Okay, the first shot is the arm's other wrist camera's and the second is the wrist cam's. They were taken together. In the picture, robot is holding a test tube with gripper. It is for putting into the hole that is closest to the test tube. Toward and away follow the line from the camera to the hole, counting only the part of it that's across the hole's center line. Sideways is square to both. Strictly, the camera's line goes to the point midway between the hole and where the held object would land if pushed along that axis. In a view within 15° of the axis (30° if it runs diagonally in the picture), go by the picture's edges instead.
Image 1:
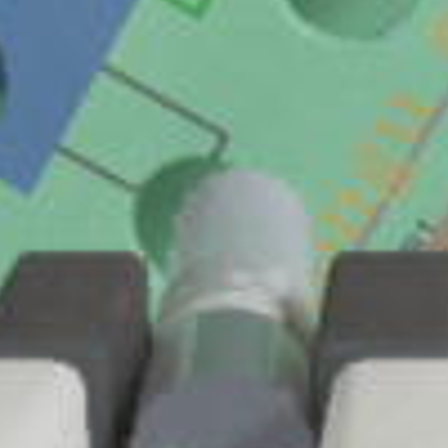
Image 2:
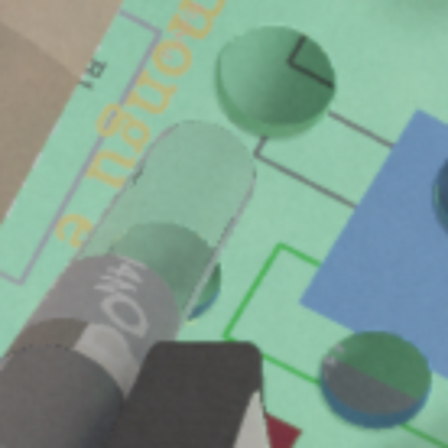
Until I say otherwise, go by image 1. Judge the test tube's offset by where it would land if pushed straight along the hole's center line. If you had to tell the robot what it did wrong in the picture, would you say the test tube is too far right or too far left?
I'd say it's too far right.
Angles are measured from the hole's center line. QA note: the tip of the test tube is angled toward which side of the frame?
Left
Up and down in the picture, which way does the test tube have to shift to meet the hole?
Down
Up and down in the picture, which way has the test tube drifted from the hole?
Up
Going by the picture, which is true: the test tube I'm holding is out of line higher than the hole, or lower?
higher
